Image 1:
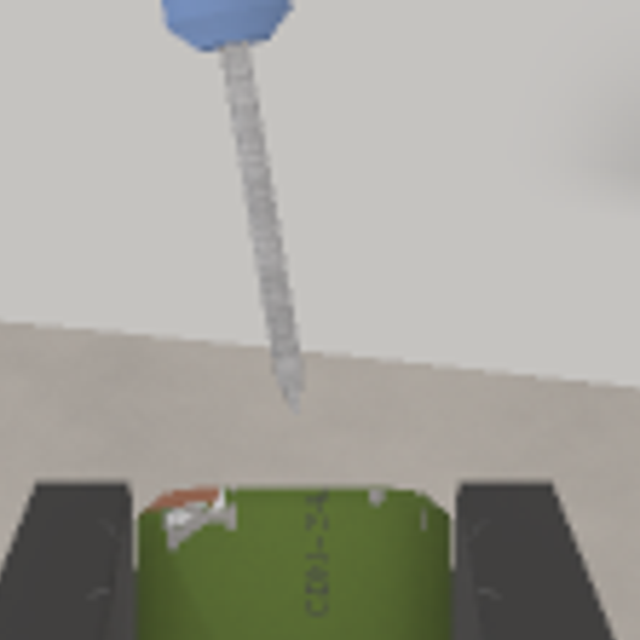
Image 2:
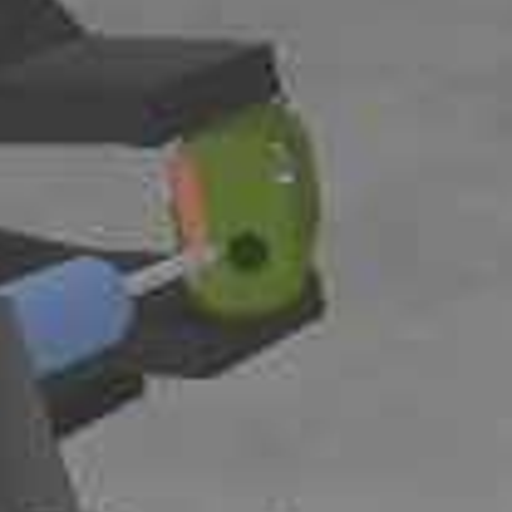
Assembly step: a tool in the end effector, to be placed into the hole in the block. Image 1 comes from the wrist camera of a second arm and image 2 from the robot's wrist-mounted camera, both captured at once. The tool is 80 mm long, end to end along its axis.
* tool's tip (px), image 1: x=296, y=415
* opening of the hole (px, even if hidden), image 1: x=337, y=504
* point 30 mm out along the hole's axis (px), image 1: x=335, y=121
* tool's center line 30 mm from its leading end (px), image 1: x=228, y=12
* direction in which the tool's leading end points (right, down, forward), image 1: [0.16, 0.97, 0.15]
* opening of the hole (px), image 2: x=247, y=254
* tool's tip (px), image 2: x=219, y=249
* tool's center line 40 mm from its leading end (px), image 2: x=37, y=323
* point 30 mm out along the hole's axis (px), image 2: x=215, y=345
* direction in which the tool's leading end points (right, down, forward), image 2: [0.60, -0.24, 0.76]
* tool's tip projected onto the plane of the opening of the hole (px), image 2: x=225, y=233
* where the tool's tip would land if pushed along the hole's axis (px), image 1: x=296, y=499
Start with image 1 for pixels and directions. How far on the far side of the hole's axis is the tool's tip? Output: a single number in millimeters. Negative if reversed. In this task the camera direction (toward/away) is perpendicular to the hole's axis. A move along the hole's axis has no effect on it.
-2.1
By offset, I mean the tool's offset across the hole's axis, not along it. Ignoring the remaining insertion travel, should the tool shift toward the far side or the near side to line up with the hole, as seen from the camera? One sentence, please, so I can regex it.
It should shift toward the far side.
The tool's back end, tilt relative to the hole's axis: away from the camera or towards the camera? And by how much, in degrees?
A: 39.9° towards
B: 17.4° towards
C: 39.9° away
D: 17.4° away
B
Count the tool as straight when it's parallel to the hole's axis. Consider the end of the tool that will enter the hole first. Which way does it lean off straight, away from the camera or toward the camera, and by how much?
Away from the camera, 17.4°
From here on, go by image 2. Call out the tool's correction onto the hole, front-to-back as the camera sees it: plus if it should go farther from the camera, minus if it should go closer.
+1.5 mm
